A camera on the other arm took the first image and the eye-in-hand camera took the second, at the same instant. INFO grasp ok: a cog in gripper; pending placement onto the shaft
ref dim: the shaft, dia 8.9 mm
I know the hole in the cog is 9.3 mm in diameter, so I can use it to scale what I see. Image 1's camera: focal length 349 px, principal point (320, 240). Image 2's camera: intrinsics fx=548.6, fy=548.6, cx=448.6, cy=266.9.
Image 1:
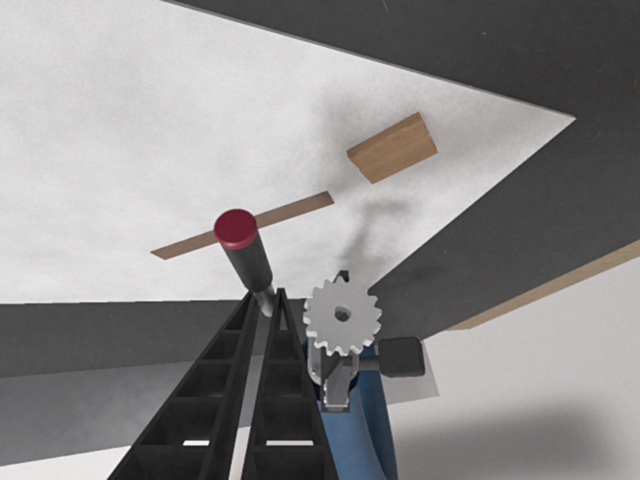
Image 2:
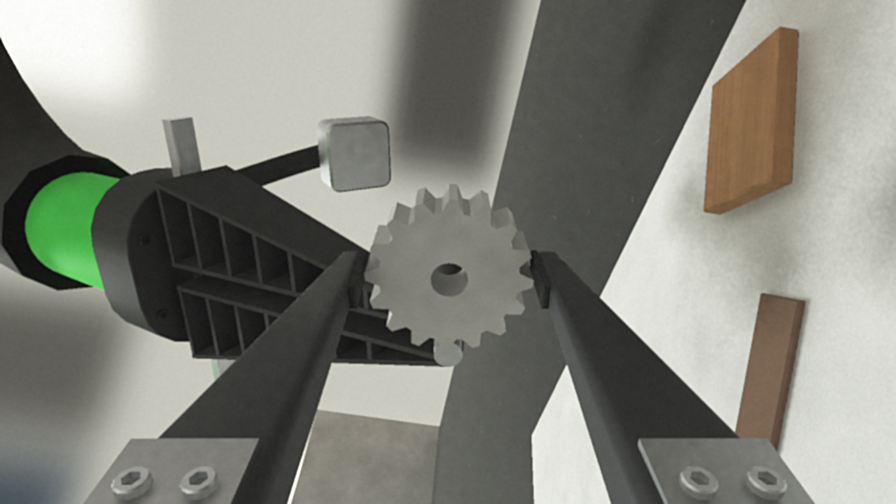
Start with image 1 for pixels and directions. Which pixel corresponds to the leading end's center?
(342, 313)

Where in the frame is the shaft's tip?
(270, 307)

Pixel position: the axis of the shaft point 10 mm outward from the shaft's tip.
(273, 313)

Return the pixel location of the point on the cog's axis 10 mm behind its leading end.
(341, 318)

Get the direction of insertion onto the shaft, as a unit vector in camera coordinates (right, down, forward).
[0.00, -0.46, -0.89]

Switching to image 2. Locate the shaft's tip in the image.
(448, 354)

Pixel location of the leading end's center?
(449, 259)

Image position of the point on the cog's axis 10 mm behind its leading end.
(449, 276)

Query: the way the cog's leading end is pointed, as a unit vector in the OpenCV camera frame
[0.00, -0.43, 0.90]

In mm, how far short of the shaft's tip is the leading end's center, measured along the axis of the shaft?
11 mm

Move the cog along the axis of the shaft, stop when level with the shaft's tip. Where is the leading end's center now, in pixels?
(449, 244)

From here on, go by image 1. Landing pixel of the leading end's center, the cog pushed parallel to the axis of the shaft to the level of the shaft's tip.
(344, 307)

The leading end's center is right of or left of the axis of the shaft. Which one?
right
